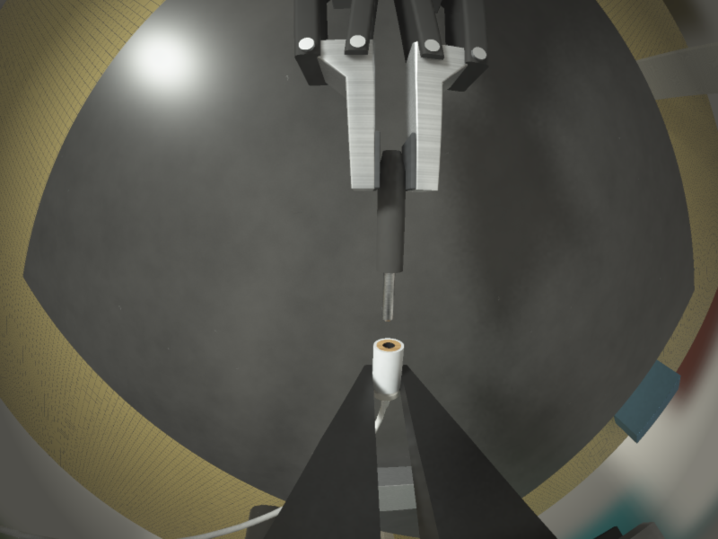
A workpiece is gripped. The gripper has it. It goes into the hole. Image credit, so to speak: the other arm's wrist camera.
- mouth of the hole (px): (388, 345)
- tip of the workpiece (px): (387, 319)
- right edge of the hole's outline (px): (395, 345)
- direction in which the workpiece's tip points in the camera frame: [-0.01, 0.97, 0.23]
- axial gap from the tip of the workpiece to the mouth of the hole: 11 mm
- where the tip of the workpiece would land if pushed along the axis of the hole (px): (385, 347)
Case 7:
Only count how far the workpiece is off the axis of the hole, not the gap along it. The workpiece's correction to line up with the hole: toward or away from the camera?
Away
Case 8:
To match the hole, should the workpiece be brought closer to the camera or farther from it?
Farther
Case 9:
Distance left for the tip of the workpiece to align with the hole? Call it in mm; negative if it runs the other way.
-1
